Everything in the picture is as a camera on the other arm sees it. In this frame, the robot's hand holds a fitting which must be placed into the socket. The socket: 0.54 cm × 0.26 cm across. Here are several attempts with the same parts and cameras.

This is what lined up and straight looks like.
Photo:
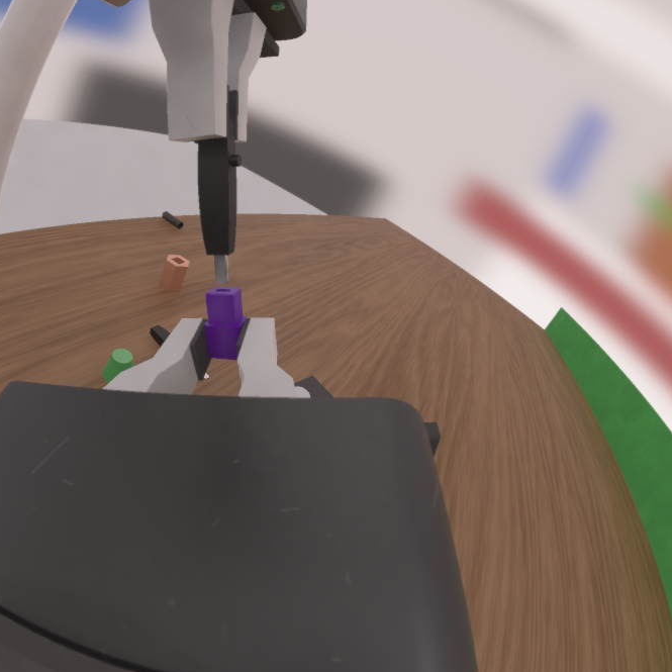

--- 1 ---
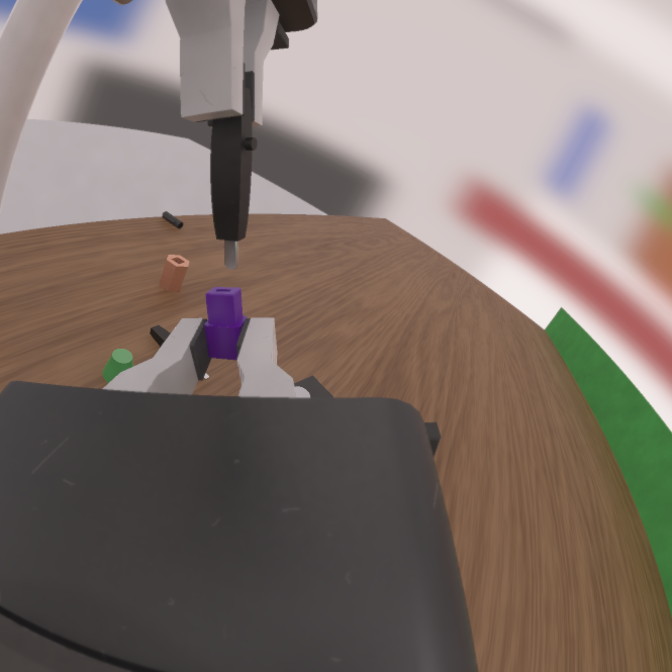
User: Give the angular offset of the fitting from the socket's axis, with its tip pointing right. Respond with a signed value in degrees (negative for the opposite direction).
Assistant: -2
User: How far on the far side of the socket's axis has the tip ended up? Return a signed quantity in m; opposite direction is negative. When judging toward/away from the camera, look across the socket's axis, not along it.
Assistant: -0.0016

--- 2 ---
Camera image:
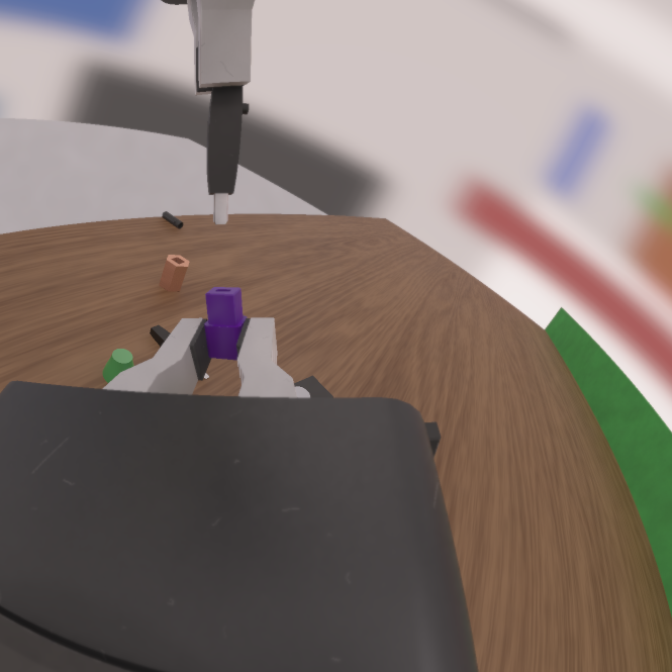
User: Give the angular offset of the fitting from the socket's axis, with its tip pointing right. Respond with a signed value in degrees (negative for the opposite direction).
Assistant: -3
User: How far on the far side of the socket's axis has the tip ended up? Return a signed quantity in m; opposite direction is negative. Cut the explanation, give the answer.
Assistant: 0.0012

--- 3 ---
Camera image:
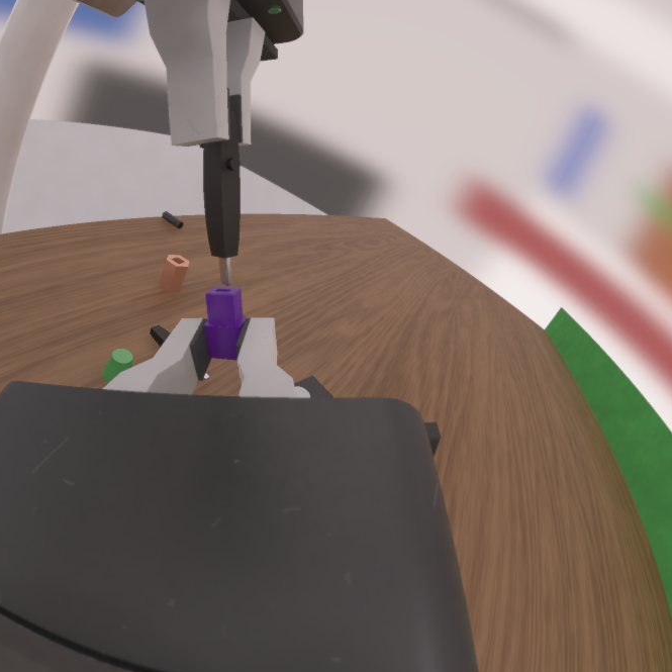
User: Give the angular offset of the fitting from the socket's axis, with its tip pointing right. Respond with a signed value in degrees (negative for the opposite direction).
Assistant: 0
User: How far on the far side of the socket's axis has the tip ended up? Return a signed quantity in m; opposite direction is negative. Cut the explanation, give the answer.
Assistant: 0.0016

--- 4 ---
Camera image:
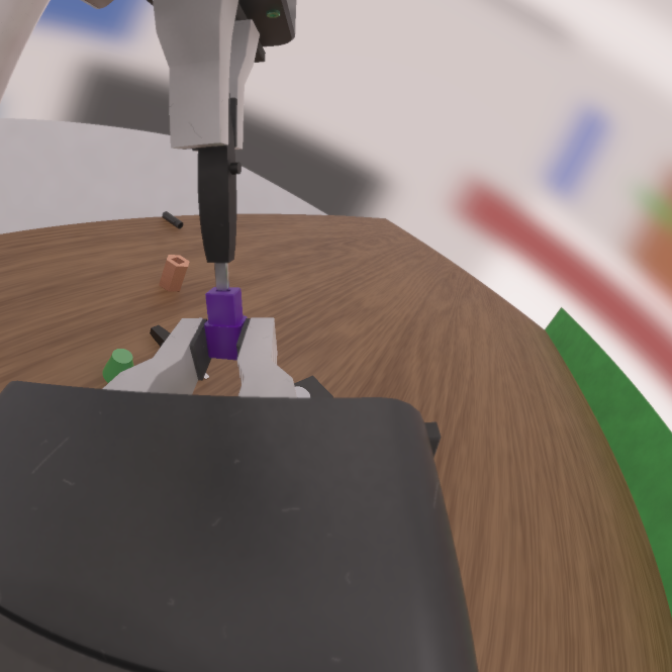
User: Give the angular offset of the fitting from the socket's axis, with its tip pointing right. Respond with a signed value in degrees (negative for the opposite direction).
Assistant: 0
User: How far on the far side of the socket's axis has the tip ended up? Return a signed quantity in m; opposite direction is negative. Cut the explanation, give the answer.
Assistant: -0.0002

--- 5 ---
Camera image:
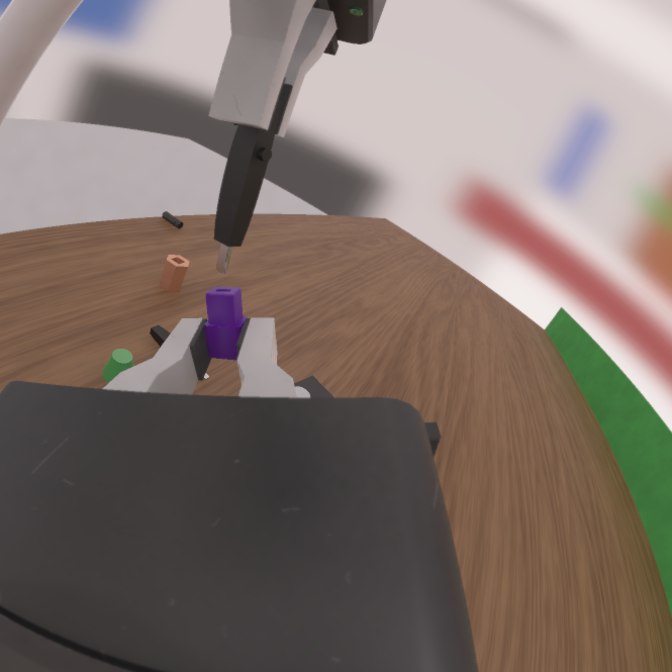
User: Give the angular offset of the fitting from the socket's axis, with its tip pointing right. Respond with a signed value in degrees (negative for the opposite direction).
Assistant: -15
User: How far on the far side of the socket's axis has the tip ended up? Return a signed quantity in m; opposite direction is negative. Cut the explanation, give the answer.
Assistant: -0.0012

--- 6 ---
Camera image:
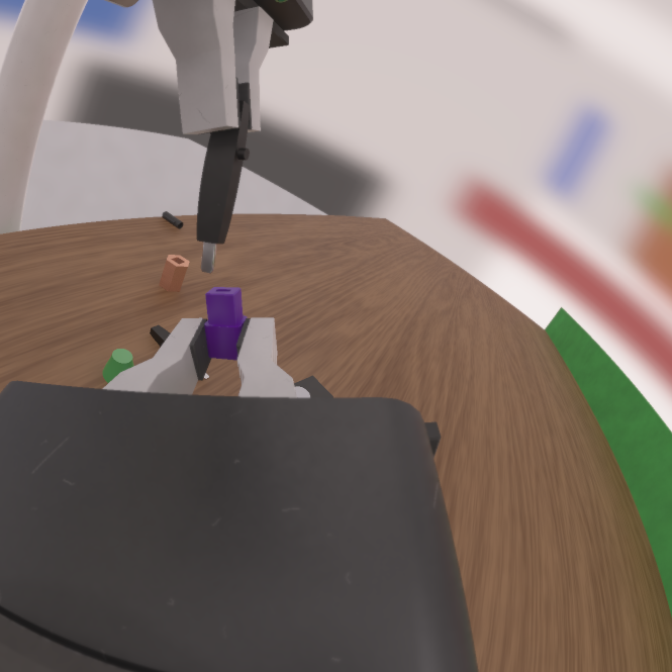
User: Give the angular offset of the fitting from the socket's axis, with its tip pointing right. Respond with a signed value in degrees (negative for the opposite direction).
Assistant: -11
